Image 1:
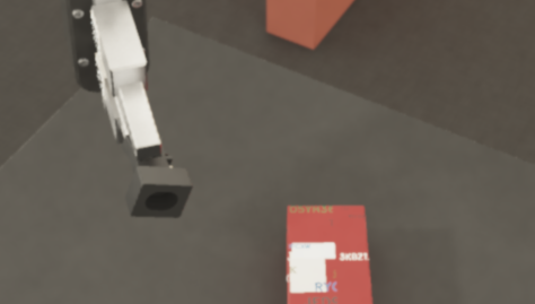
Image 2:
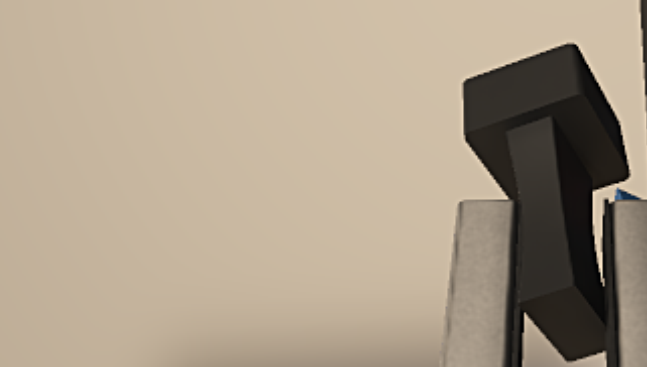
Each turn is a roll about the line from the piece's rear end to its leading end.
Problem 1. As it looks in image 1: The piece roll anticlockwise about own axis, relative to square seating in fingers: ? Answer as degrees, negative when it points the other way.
-21

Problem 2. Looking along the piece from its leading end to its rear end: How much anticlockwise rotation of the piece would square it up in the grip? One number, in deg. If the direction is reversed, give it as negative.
+21

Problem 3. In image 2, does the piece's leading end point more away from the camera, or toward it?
away

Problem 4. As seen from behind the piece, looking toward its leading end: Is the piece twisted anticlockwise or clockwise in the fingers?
anticlockwise

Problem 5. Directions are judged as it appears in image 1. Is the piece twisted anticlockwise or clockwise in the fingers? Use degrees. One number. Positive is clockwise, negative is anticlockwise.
+21
